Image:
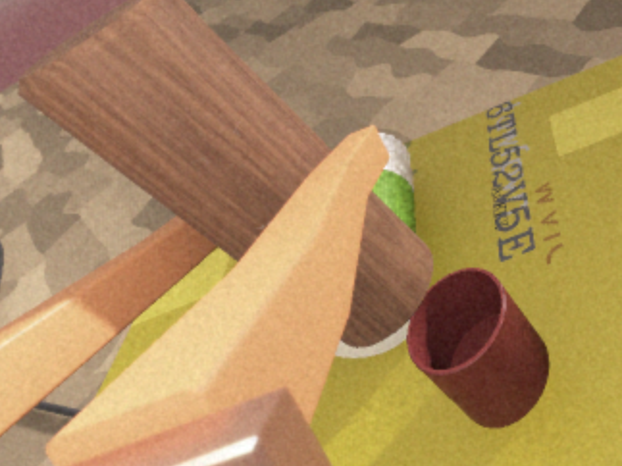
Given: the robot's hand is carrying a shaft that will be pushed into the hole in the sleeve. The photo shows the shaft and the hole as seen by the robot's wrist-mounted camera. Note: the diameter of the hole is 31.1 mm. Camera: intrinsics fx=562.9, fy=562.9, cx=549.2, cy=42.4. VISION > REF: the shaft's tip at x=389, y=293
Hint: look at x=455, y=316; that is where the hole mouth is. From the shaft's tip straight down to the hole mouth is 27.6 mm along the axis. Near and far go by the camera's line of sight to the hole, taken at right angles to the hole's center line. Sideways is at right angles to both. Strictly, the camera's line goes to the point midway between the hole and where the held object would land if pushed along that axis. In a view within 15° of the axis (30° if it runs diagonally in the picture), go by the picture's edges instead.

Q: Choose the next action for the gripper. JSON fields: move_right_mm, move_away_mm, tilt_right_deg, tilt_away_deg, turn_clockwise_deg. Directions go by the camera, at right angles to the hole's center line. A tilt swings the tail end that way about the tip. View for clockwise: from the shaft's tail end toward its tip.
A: {"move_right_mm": 8.8, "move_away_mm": 1.0, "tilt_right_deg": 4, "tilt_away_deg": -6, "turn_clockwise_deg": 0}
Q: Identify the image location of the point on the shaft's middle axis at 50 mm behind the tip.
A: x=261, y=180
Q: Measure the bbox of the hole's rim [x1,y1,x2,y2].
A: [410, 270, 501, 369]
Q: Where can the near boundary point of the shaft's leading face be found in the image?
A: x=409, y=318
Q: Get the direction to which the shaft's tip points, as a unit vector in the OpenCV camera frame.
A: [0.46, 0.74, 0.49]
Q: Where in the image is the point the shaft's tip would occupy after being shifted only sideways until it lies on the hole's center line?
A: x=412, y=267
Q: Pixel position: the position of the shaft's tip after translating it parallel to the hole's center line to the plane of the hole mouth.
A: x=435, y=342
